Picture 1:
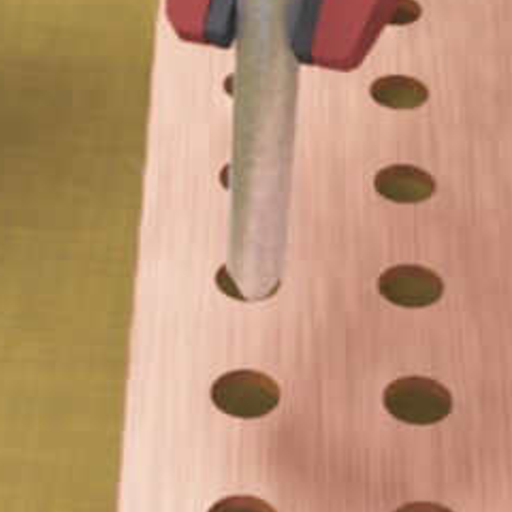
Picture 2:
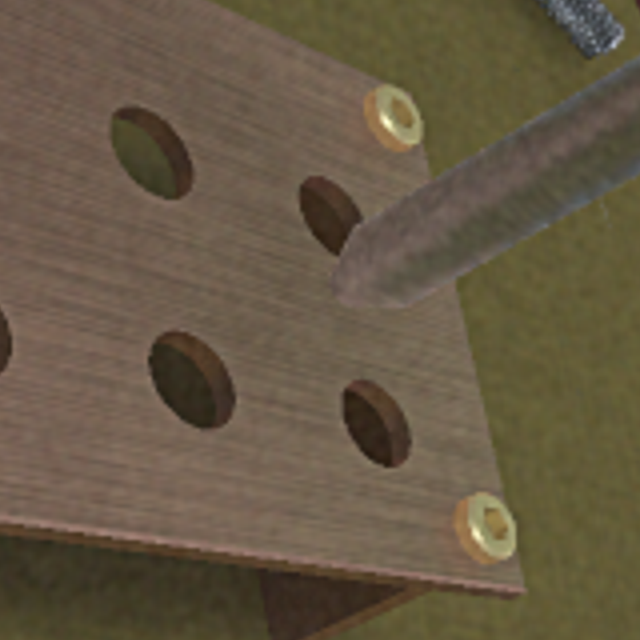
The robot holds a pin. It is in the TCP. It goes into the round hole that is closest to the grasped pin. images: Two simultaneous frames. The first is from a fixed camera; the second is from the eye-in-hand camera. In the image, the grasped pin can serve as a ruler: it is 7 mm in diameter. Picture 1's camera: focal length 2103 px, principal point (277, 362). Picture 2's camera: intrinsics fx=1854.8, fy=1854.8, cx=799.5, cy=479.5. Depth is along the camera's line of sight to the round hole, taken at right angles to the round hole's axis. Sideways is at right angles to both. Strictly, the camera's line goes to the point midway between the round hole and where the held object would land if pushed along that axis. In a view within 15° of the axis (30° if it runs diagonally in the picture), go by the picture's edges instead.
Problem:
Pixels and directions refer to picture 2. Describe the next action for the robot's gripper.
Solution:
It's lined up and straight, so push it straight in.
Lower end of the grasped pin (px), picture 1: (254, 292)
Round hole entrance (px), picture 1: (245, 393)
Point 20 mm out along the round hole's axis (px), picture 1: (251, 269)
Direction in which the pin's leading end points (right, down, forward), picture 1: [-0.05, 0.72, 0.69]
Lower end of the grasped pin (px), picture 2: (343, 288)
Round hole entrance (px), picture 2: (193, 380)
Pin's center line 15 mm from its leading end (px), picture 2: (491, 202)
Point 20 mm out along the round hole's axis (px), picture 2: (374, 274)
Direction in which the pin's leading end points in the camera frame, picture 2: [-0.82, 0.37, 0.42]
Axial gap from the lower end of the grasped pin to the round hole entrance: 16.7 mm
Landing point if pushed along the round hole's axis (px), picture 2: (193, 375)
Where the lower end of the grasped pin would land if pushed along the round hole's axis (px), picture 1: (249, 394)
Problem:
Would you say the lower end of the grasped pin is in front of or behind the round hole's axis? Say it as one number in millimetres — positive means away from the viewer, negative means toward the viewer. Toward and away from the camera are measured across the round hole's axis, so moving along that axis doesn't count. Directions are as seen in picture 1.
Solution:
-0.1
